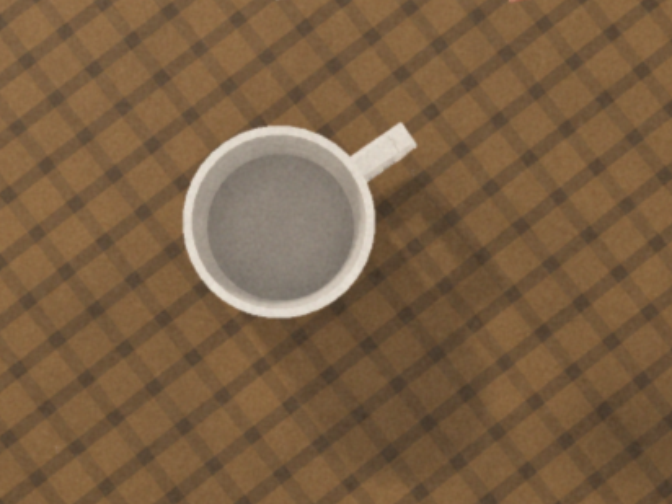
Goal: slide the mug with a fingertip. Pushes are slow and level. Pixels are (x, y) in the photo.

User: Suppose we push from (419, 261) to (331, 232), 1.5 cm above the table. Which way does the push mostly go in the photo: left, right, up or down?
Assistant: left

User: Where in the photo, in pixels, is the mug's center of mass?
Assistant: (290, 217)

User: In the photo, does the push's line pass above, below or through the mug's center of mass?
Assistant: Through it

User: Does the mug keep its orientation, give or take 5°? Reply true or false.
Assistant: true
